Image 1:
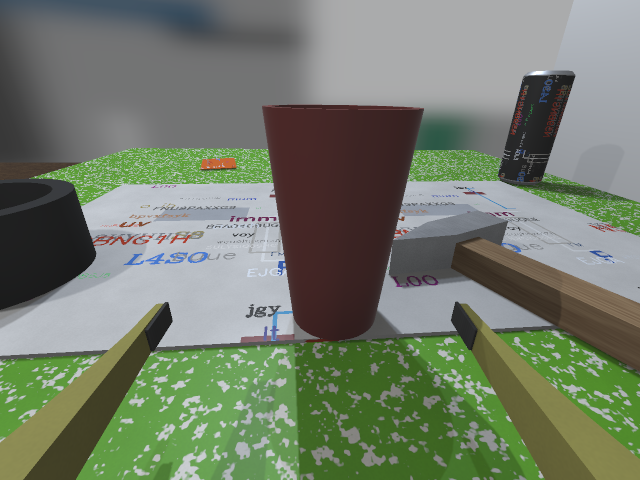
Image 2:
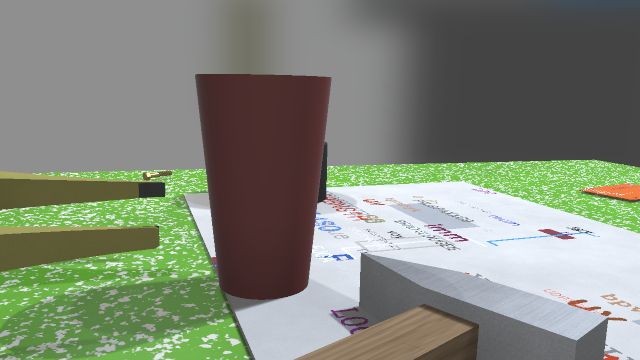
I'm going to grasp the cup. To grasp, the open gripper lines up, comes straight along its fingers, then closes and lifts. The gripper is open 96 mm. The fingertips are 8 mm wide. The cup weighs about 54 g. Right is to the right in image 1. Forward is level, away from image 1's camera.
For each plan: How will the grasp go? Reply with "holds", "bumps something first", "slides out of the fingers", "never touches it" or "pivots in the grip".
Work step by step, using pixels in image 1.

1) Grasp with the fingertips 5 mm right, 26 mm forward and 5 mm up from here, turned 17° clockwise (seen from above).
Open fingertips: (223, 244) and (451, 279)
Their height above the table: 42 mm
Way in: clear.
The fingers overlap it by 4 mm from their tips.
They meet a corner or a slope.
That's too steep for friction to hold.
Answer: slides out of the fingers
